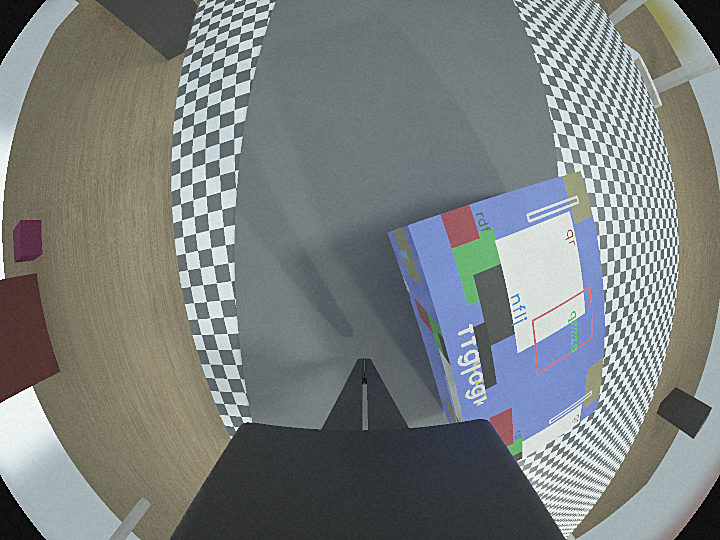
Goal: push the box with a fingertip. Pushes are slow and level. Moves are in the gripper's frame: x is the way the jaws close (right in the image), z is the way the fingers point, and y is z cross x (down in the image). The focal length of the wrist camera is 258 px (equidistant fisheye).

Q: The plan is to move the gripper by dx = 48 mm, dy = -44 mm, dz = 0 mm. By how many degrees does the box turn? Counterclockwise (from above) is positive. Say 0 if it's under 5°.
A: -21

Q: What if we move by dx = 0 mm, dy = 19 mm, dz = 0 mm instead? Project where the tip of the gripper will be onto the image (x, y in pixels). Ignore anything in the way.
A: (364, 385)

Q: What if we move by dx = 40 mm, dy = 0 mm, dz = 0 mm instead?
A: (425, 358)

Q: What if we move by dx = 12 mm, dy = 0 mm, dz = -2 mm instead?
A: (382, 361)

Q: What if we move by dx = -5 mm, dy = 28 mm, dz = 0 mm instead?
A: (357, 396)

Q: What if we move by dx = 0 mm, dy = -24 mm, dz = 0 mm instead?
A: (363, 325)
